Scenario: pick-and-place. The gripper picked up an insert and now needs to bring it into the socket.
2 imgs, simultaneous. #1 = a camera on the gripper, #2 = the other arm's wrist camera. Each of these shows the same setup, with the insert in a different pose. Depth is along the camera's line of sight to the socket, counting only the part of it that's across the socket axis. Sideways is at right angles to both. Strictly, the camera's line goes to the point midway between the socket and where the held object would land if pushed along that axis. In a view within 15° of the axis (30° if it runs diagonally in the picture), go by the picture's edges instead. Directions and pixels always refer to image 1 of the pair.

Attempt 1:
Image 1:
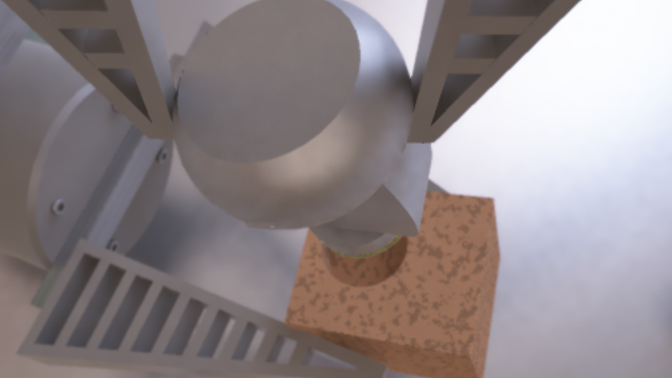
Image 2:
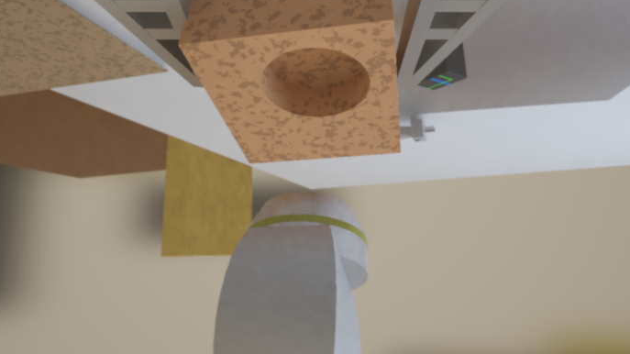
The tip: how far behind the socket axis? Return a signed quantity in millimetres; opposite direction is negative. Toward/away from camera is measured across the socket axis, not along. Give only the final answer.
-6.1

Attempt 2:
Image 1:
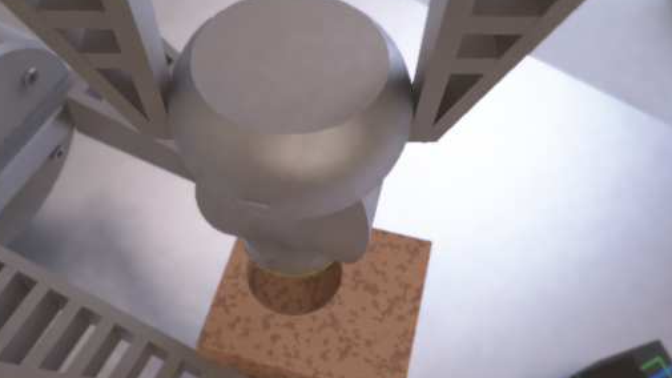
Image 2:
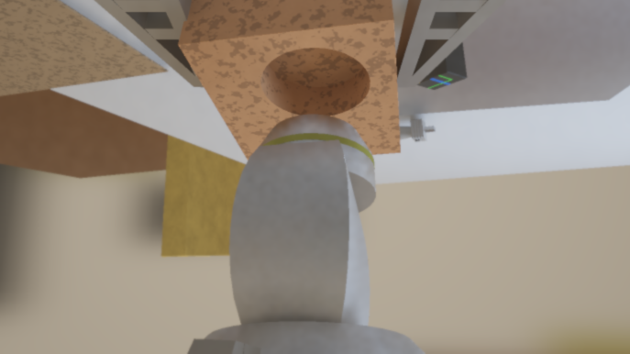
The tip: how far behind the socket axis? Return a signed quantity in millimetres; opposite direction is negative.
0.0
